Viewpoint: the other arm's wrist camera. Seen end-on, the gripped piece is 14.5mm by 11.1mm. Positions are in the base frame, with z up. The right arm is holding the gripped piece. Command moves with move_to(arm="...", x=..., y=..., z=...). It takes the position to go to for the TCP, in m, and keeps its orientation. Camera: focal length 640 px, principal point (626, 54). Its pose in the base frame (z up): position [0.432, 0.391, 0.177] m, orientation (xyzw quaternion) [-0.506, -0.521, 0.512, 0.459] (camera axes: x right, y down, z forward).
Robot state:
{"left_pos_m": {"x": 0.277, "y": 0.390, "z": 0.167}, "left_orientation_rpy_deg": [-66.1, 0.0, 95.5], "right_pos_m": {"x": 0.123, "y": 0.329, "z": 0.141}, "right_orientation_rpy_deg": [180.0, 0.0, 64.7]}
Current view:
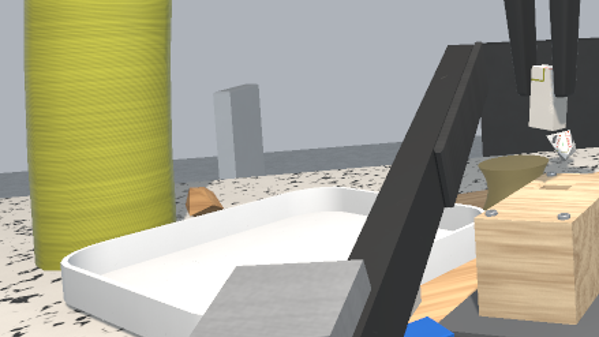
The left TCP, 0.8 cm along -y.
move_to(arm="left", x=0.277, y=0.382, z=0.167)
